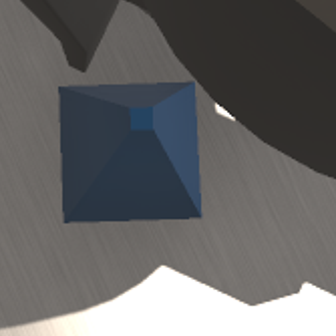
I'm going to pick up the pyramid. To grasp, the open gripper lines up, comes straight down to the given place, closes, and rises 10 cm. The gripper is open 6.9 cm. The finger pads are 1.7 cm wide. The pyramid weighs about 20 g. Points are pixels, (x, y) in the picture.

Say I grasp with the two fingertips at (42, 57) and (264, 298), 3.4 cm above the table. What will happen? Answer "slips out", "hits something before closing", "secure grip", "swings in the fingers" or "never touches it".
secure grip
